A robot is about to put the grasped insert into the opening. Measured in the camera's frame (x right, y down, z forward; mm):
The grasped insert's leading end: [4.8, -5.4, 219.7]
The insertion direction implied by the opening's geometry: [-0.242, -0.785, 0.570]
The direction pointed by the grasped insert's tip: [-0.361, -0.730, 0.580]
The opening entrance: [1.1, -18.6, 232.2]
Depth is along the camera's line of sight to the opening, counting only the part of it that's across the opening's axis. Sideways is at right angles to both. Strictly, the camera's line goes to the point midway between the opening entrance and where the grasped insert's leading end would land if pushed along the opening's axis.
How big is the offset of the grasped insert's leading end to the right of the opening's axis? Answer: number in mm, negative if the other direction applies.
-0.3
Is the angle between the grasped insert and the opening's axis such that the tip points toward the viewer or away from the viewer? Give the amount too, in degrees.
away, 1°
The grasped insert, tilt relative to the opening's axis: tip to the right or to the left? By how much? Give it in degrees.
left, 8°
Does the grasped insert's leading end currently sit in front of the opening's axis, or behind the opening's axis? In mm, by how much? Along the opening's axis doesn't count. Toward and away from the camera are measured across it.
in front, 2.5 mm
